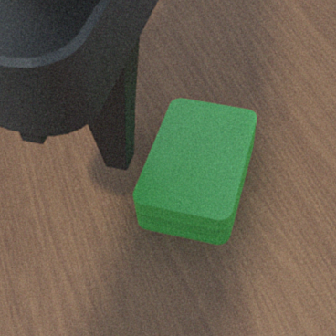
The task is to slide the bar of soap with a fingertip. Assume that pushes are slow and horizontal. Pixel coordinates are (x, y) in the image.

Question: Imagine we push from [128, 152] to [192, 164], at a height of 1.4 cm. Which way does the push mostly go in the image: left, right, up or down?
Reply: right

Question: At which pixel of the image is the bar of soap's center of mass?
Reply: [198, 167]

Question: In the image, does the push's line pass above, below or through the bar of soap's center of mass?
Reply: Through it

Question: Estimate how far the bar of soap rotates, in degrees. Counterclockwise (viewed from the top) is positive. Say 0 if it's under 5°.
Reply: 0
